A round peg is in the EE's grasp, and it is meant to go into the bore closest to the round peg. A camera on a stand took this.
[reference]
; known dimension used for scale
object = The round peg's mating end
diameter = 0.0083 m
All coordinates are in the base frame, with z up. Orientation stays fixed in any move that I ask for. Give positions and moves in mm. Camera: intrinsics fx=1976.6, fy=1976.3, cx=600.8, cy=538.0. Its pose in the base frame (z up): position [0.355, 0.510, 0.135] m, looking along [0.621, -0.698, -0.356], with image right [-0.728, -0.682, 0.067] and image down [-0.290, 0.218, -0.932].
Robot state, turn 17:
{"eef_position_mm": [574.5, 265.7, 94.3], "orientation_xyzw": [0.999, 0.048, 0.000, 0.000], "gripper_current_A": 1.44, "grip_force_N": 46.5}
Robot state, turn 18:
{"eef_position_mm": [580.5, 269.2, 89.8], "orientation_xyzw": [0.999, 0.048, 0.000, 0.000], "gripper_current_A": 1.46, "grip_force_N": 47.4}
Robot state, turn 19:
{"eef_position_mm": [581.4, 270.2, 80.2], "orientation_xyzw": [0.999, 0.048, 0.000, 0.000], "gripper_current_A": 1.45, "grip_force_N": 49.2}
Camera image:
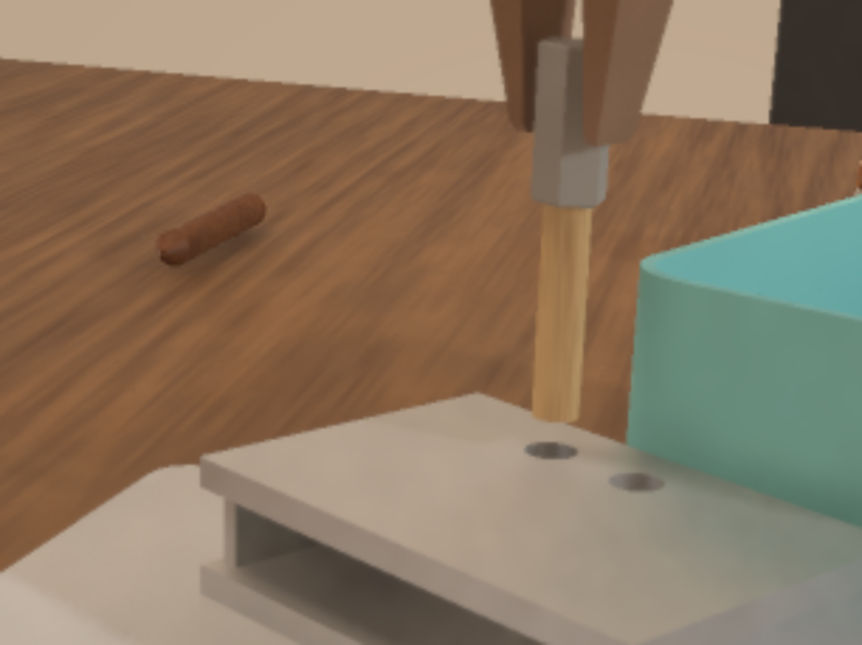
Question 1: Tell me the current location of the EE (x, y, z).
[581.4, 270.2, 80.2]
